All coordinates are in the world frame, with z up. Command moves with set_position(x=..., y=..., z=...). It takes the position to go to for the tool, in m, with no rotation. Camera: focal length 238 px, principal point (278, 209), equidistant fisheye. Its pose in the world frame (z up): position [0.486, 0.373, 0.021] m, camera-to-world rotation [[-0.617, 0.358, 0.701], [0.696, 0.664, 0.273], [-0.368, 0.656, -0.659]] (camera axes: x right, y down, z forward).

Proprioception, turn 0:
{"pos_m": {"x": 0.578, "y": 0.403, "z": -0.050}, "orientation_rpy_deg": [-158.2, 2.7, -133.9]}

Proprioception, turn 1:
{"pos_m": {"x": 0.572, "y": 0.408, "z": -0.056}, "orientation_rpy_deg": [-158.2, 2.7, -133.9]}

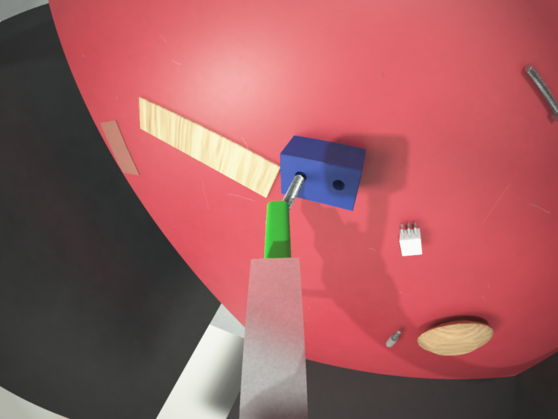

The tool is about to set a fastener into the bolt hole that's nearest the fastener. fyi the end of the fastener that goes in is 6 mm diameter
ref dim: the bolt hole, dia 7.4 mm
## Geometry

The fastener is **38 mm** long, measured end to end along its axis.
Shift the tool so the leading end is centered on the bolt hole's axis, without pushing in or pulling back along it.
set_position(x=0.572, y=0.408, z=-0.056)
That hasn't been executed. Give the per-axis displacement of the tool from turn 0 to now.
{"x": -0.006, "y": 0.005, "z": -0.006}
